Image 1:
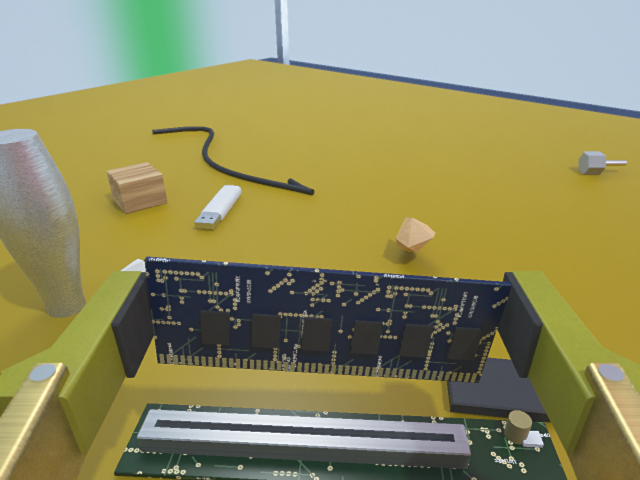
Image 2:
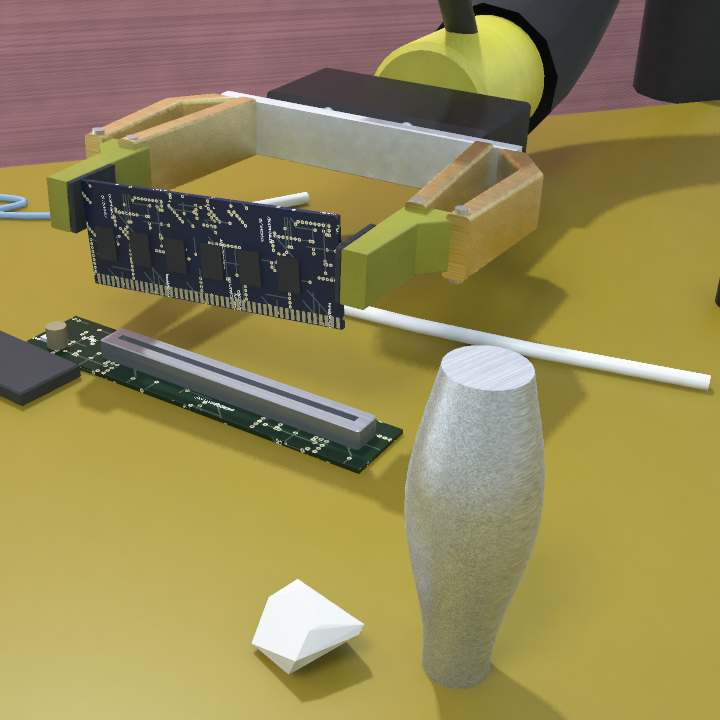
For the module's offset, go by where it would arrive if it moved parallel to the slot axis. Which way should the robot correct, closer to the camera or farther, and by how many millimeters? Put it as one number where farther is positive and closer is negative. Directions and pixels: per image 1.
-0.7 mm

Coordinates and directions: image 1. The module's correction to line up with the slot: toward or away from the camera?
Toward

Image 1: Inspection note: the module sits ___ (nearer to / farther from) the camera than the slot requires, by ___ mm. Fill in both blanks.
Farther from, 0.7 mm

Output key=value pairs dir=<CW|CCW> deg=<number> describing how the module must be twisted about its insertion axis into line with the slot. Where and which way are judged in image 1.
dir=CW deg=3.4

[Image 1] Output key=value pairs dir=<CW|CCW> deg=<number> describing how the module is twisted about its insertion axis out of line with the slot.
dir=CCW deg=3.4

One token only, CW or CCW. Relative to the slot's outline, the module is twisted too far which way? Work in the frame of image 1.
CCW

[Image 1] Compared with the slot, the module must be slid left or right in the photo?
Left

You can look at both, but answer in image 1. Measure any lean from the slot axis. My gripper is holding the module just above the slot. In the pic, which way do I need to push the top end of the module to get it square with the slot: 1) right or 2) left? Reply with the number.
2

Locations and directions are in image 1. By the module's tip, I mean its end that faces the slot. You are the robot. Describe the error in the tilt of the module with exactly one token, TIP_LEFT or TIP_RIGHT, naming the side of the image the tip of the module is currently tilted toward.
TIP_LEFT

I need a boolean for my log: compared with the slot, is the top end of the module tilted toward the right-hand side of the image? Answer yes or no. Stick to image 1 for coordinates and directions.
yes
